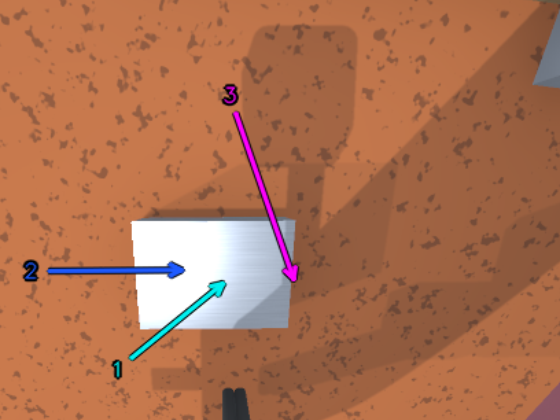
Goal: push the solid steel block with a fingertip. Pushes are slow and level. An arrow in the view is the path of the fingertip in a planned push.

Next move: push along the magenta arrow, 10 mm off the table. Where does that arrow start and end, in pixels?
From [235, 113] to [293, 279]

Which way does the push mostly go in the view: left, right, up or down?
down

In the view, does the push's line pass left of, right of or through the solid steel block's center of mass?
Right of it

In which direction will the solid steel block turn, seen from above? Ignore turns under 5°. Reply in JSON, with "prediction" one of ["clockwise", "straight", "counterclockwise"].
{"prediction": "clockwise"}
